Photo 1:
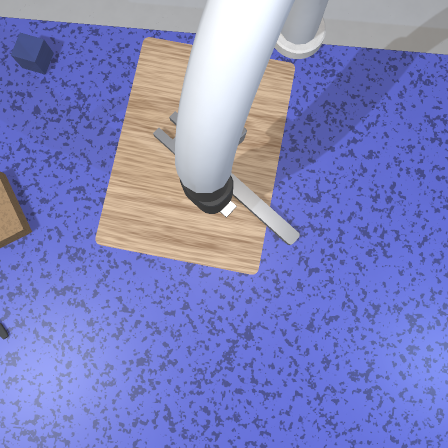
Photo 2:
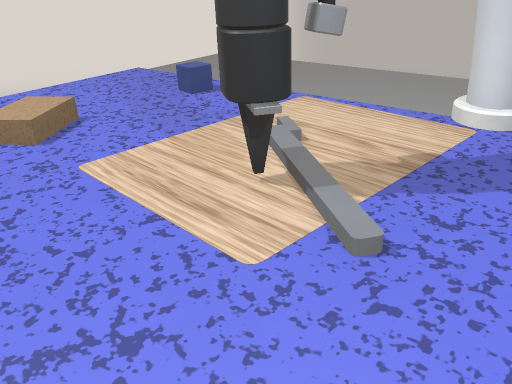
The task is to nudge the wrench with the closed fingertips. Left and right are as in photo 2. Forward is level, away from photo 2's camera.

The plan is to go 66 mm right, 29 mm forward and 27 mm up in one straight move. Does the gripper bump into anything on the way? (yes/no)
no
